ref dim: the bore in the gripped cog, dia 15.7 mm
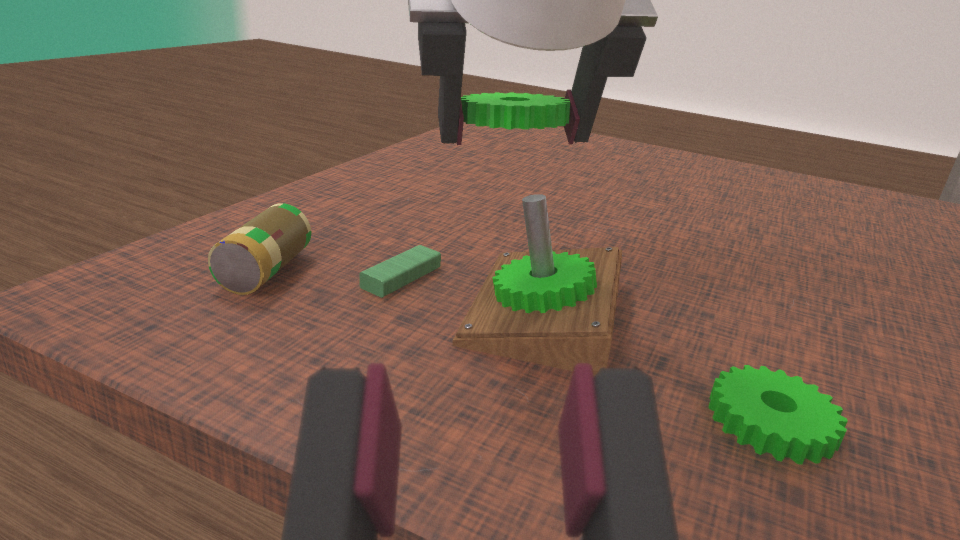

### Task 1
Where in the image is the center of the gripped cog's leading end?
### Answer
(514, 120)
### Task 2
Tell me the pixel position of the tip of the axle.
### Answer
(533, 198)
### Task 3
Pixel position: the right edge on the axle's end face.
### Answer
(545, 196)
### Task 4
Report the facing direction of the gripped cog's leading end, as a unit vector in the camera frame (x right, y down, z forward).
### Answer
[-0.02, 0.93, 0.37]
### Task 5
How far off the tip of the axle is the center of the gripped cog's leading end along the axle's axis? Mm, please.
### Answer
40 mm
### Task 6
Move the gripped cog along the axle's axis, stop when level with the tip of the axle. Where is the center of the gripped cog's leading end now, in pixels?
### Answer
(523, 193)
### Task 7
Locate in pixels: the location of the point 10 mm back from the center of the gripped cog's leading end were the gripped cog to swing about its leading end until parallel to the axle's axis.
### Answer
(511, 101)
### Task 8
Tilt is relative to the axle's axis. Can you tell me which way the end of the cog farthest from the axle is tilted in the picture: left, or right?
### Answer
Right
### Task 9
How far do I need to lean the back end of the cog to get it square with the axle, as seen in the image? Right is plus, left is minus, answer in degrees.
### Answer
-10°
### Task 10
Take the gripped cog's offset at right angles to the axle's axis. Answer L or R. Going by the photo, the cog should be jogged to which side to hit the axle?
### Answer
R
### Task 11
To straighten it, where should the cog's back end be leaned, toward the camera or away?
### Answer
It should be leaned toward the camera.
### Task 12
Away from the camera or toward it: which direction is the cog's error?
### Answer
Away from the camera.
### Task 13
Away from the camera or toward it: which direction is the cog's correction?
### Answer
Toward the camera.
